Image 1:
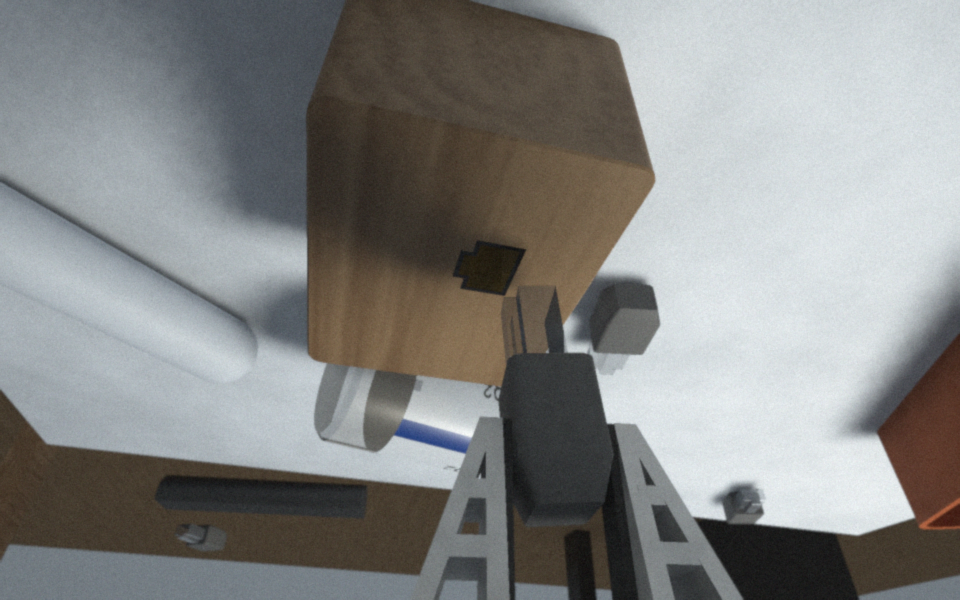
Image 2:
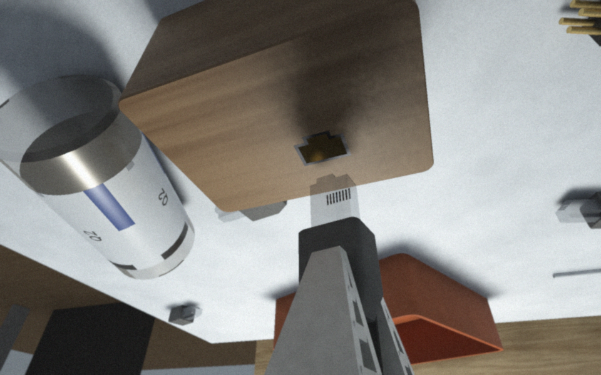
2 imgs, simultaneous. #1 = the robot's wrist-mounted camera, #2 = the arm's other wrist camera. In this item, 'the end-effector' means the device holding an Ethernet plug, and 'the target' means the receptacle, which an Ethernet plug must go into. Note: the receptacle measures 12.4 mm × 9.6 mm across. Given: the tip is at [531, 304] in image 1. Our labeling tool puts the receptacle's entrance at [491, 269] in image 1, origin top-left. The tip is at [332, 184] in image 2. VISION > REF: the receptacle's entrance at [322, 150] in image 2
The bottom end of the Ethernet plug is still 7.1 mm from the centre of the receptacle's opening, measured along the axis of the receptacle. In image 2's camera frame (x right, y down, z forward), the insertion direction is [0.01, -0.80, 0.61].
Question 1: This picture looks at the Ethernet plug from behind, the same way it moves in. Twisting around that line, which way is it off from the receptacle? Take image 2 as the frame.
Counterclockwise.

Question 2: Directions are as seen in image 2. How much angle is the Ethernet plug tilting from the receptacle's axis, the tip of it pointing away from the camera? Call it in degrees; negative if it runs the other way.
-5

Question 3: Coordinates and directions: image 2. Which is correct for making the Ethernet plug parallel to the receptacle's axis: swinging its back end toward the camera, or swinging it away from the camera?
Toward

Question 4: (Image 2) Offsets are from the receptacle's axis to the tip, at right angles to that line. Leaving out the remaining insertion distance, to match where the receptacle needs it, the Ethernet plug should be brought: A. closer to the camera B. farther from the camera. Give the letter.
A

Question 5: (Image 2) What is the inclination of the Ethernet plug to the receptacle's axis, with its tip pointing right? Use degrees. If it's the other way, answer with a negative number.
-1
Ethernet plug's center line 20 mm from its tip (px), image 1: [546, 404]
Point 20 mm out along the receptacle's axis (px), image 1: [491, 360]
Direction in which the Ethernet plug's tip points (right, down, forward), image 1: [-0.06, -0.81, 0.59]
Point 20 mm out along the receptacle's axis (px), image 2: [325, 209]
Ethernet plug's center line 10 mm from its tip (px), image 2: [335, 215]
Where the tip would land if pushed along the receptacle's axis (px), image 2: [331, 166]
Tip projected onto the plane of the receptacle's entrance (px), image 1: [530, 274]

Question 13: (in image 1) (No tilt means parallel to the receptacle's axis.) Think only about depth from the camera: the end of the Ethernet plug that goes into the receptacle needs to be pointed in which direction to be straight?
Away from the camera
